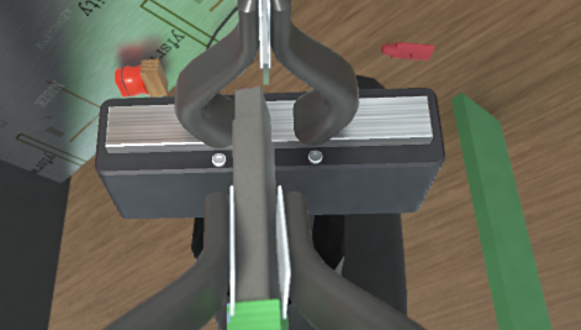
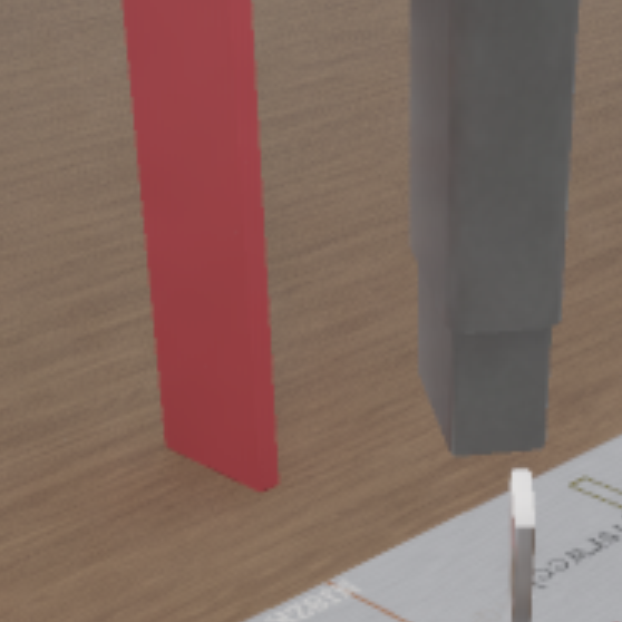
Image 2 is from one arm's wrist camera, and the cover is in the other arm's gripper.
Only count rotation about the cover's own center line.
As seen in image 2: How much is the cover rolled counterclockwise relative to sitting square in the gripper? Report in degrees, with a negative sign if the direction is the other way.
14
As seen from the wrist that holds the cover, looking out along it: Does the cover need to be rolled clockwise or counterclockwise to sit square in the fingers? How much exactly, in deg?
14° clockwise
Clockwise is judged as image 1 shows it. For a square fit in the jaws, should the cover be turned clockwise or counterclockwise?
clockwise
